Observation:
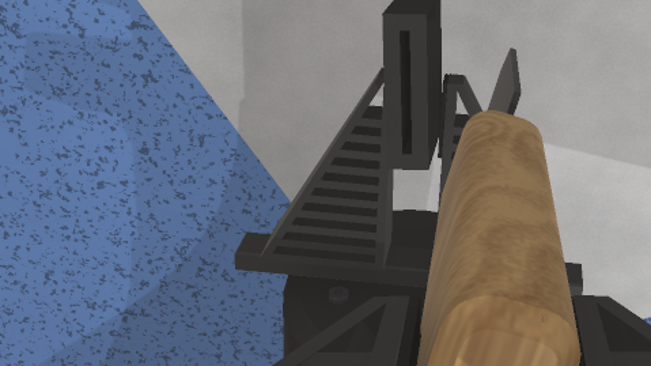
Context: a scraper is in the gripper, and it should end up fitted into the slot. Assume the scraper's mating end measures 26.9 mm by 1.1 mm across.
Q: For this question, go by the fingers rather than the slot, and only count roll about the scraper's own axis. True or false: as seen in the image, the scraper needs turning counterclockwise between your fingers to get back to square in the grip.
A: True
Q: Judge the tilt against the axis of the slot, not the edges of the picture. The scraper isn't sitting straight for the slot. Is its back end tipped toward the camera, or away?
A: Toward
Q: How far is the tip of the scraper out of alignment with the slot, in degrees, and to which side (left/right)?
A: 2 degrees, left
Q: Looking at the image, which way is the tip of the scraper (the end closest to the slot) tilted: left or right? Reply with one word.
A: left
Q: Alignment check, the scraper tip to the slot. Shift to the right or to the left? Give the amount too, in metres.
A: 0.0179 m left
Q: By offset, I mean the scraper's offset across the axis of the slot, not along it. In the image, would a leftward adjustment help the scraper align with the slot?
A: Yes
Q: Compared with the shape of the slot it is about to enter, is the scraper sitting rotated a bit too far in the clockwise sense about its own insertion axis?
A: Yes
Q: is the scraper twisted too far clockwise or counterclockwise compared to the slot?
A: clockwise
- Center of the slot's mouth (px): (405, 93)
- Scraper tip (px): (492, 99)
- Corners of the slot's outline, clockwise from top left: (399, 30), (409, 30), (412, 154), (402, 154)
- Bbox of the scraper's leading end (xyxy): [480, 69, 503, 129]
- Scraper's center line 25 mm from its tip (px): (491, 138)
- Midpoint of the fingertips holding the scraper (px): (491, 317)
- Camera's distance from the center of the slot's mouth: 17.4 cm
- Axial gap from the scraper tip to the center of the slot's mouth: 0.0032 m
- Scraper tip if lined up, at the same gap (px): (403, 98)
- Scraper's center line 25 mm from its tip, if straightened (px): (485, 145)
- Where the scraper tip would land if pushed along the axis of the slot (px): (493, 94)
